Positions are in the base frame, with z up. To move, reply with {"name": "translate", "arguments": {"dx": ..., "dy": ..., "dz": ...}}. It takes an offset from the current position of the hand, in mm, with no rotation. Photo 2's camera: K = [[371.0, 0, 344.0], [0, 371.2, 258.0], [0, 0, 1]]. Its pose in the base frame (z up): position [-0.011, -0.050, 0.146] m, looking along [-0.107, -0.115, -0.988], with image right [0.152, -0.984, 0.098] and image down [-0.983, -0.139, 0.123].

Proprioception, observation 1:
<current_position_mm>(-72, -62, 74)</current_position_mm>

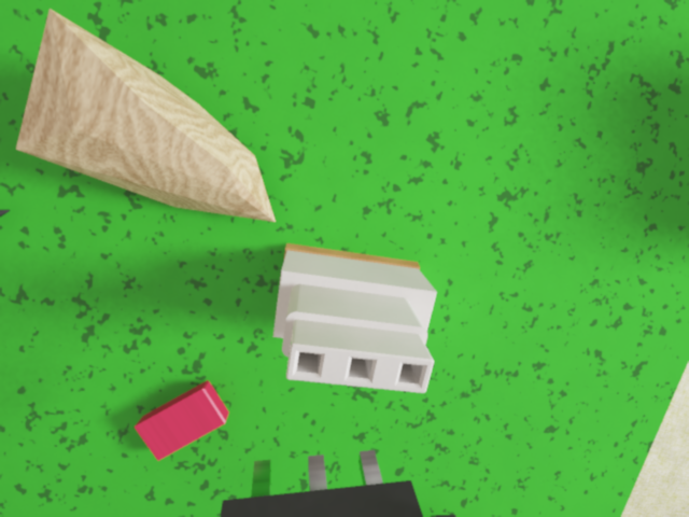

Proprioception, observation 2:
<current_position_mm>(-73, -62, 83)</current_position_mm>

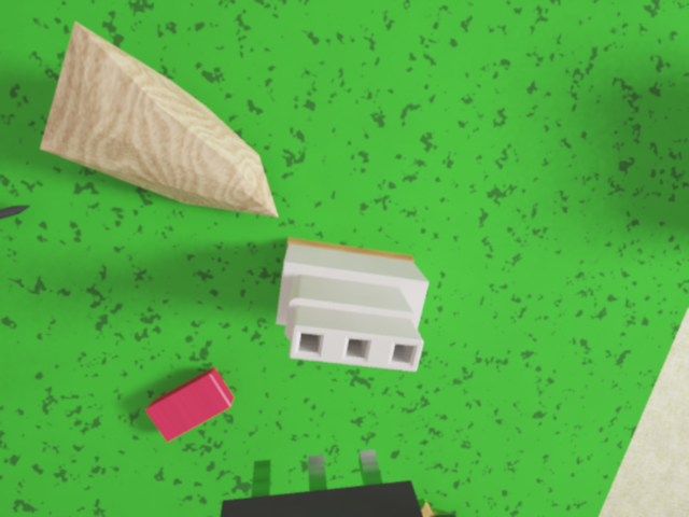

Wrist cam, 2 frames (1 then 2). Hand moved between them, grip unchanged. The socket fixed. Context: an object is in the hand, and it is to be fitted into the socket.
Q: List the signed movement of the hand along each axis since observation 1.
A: (-1, 0, 9)

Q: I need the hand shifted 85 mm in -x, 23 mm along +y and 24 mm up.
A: {"name": "translate", "arguments": {"dx": -85, "dy": 23, "dz": 24}}

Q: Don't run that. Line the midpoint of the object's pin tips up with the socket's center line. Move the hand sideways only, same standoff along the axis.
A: {"name": "translate", "arguments": {"dx": 22, "dy": -7, "dz": 4}}
